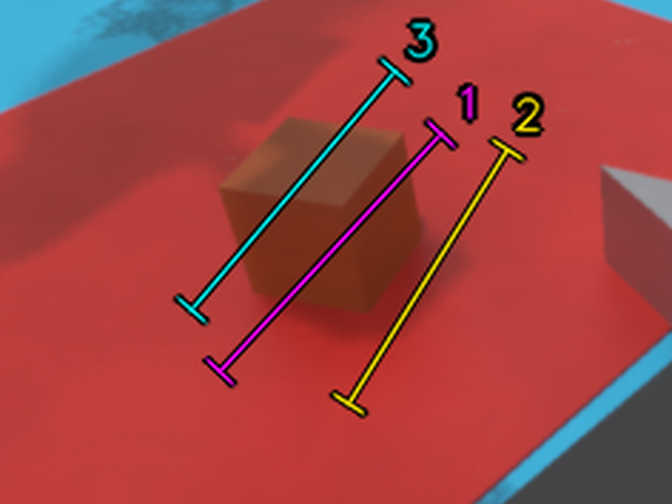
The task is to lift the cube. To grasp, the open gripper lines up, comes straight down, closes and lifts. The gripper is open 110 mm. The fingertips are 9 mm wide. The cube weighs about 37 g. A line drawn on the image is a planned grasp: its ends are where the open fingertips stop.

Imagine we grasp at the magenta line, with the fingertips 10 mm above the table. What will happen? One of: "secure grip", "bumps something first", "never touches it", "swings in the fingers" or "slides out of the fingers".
secure grip
